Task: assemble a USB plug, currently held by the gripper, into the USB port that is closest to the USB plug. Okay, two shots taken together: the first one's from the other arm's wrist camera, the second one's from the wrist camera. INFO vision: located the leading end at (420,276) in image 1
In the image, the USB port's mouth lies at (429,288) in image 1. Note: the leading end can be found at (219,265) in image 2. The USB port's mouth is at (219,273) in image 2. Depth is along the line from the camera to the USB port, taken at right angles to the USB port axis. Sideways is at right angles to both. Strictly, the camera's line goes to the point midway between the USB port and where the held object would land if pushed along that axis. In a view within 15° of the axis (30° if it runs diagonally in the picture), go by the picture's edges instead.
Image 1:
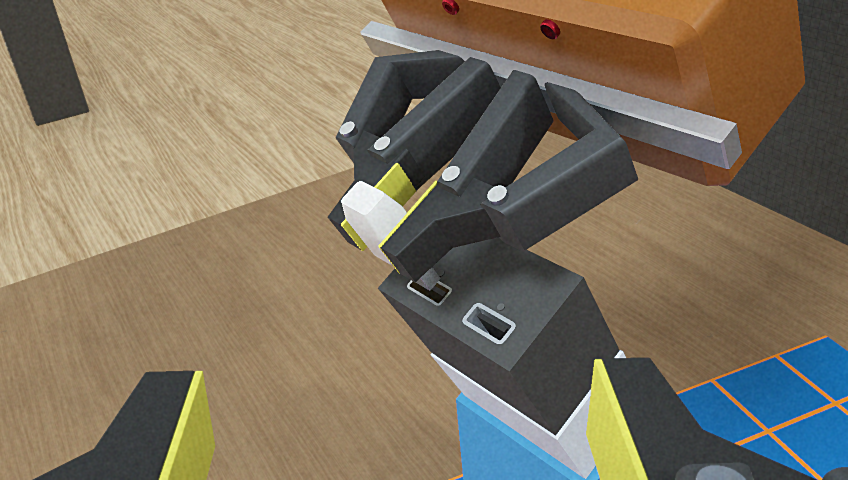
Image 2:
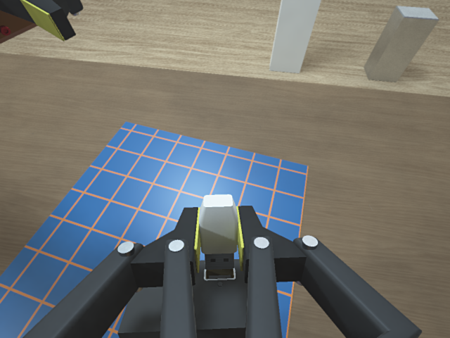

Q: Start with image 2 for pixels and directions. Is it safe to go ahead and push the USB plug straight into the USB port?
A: Yes. It's lined up and straight, so guide it straight in.

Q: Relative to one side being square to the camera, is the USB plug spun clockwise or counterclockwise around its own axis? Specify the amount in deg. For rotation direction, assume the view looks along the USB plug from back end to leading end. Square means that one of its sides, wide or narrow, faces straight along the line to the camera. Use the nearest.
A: 0 deg
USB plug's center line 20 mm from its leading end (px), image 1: (387,232)
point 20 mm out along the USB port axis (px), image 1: (397,245)
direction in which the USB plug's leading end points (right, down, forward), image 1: [0.40, 0.58, 0.71]
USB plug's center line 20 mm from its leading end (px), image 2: (218,229)
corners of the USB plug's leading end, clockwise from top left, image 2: (205,261), (233,260), (234,269), (205,270)
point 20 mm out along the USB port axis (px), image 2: (219,240)
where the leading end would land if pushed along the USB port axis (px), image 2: (219,274)
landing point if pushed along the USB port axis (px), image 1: (429,287)
